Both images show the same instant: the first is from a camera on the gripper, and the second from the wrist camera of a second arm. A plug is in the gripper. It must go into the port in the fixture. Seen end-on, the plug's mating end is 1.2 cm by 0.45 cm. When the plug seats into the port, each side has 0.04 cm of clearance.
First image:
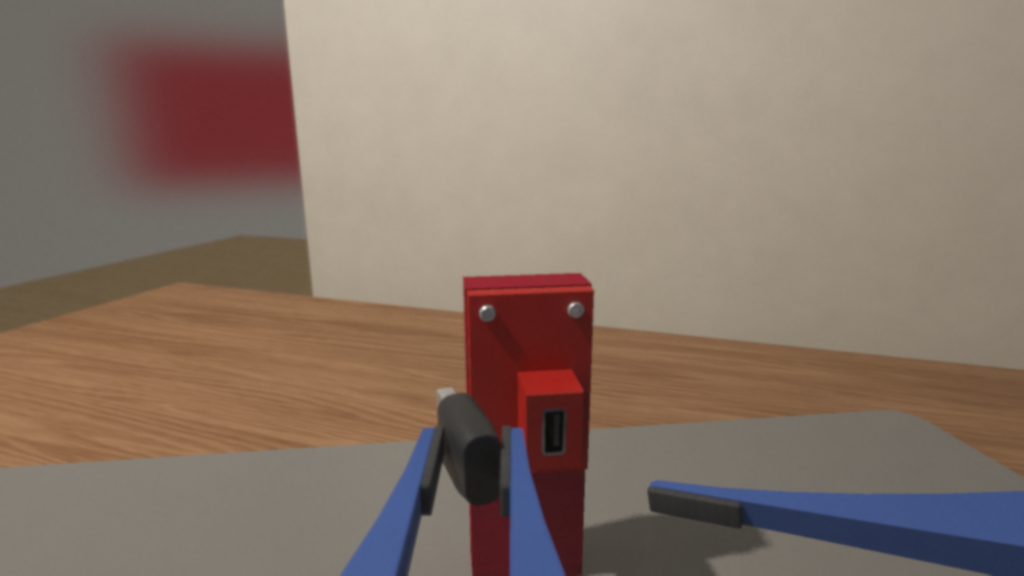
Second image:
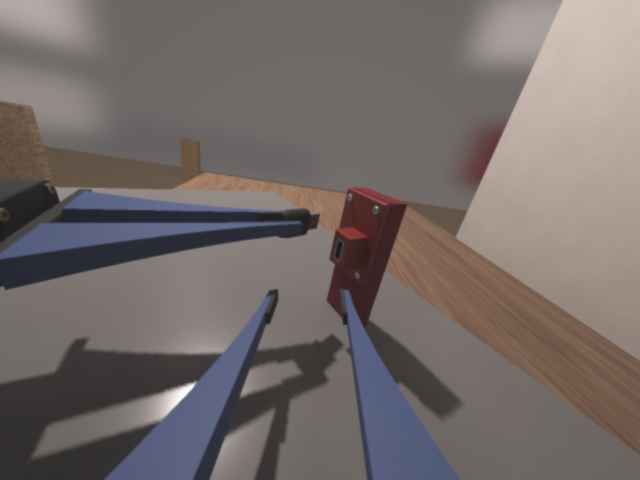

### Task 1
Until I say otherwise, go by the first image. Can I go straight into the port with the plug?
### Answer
No. Tilt the plug's rear end 13.5° left, pivoting on its tip. Shift the plug 2.74 cm right and 1.46 cm away from the camera. Then guide it straight in.
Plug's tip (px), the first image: [444, 409]
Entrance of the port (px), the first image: [554, 432]
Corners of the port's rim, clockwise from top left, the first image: [544, 411], [563, 410], [563, 452], [544, 453]
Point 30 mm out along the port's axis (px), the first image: [579, 497]
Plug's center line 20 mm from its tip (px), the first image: [465, 442]
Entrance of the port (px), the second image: [338, 250]
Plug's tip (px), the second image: [316, 220]
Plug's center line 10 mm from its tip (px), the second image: [306, 221]
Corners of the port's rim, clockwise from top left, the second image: [338, 239], [343, 243], [339, 260], [334, 256]
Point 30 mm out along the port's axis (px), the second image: [298, 256]
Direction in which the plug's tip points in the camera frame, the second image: [0.68, -0.15, 0.72]
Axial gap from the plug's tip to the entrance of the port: 0.08 cm
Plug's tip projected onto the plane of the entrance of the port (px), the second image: [317, 220]
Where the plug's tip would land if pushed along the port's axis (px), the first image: [444, 407]

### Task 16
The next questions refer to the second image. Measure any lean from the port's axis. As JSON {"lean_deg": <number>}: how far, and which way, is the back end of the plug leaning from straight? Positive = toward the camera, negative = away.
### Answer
{"lean_deg": 12.9}

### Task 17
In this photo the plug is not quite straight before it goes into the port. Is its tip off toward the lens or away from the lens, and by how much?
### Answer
Away from the lens, 12.9°

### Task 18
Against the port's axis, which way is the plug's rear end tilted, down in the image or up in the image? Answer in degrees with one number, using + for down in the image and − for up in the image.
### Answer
+4.2

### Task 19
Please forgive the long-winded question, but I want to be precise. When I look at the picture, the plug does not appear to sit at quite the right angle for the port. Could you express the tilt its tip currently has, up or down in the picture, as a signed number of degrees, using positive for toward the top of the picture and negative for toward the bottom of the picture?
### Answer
+4.2°
